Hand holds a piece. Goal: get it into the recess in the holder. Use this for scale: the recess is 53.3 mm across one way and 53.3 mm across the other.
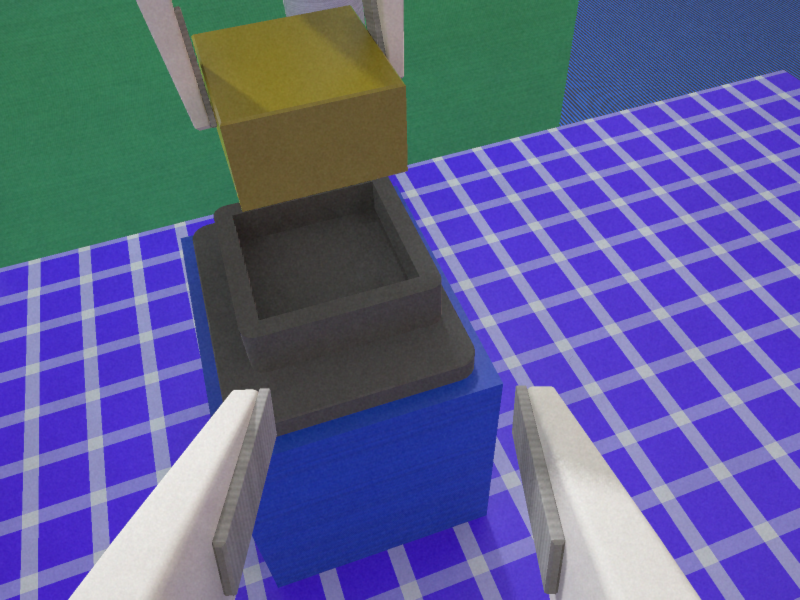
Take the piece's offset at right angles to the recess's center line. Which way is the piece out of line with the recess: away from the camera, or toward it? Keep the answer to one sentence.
It is out of line toward the camera.

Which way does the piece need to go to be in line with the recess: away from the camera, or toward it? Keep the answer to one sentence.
It needs to go away from the camera.

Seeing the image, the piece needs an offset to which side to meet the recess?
The left
